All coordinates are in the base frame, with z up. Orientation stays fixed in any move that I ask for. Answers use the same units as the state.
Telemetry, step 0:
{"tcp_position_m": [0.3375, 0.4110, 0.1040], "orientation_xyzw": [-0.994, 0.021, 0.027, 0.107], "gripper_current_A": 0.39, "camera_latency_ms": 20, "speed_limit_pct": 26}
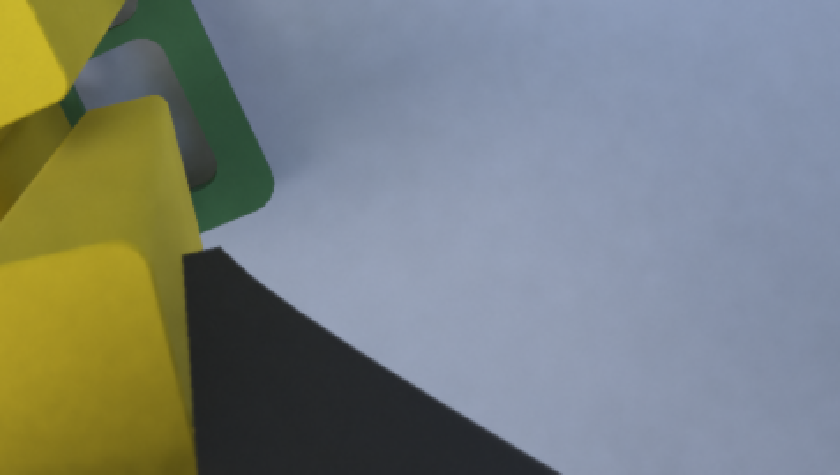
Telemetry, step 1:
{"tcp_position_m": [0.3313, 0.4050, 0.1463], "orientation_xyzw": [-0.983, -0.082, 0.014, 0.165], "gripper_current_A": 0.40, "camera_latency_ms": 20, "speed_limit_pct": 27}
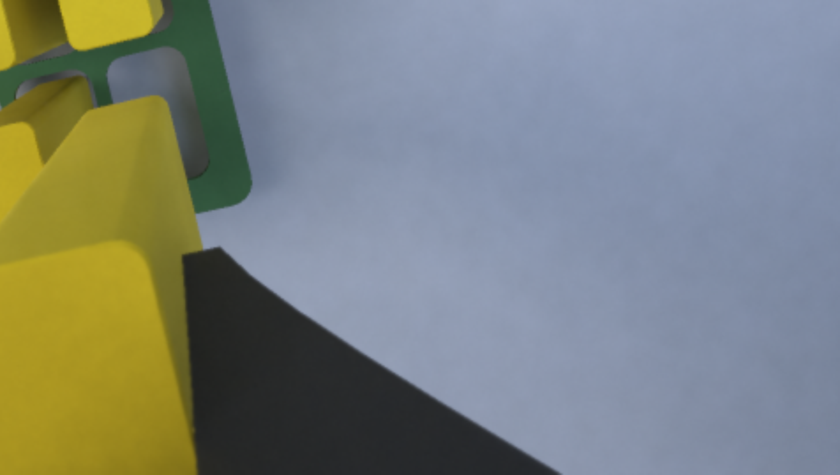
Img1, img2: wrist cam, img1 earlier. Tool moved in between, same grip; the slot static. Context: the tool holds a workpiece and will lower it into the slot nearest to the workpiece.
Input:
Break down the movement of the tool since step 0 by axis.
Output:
[-0.0062, -0.0060, 0.0423]
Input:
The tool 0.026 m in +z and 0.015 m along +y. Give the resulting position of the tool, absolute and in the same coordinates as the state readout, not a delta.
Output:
[0.3313, 0.4200, 0.1723]
